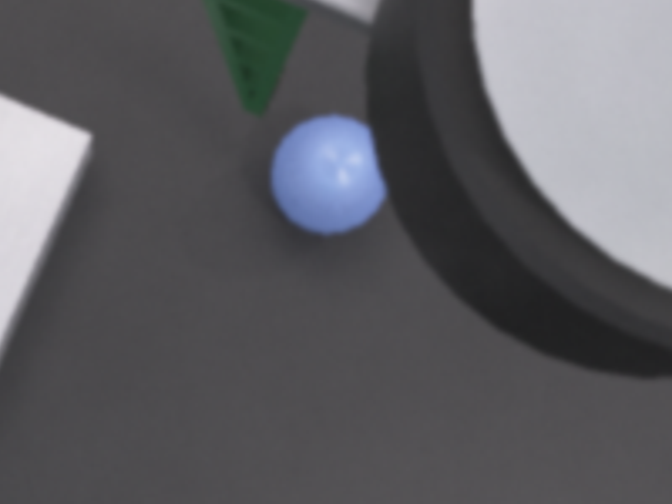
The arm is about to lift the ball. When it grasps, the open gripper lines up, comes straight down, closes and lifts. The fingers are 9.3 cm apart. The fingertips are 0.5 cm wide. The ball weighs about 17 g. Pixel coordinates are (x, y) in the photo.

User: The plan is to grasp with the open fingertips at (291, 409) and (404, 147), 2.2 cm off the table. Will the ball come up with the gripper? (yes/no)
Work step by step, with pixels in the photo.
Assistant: Way in: clear.
The fingers overlap it by 0.7 cm from their tips.
They only catch its edge, so the first finger pushes it aside.
Answer: no
